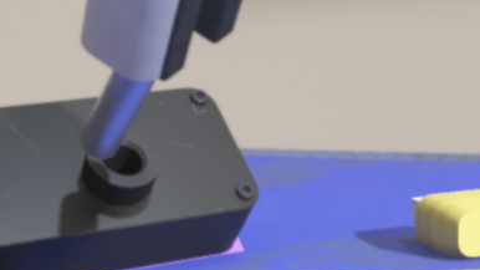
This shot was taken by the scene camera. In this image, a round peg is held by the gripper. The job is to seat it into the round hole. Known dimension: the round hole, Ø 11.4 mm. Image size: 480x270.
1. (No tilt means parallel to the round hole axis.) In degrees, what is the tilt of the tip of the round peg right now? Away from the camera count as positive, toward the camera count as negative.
+6°
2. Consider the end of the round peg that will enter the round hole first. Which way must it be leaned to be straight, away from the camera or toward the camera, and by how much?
Toward the camera, 6°
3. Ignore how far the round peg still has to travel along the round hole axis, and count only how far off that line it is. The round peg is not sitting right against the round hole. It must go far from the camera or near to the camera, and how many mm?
Far from the camera, by 5.3 mm.
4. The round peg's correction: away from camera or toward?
Away from the camera.
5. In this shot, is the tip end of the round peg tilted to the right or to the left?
It's tilted to the left.
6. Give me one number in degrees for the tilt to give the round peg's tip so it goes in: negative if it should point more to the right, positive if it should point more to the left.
-7°
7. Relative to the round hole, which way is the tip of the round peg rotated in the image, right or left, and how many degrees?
Left, 7 degrees
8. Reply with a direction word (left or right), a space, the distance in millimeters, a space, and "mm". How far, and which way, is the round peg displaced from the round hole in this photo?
left 7.9 mm
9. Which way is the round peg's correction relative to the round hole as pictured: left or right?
Right
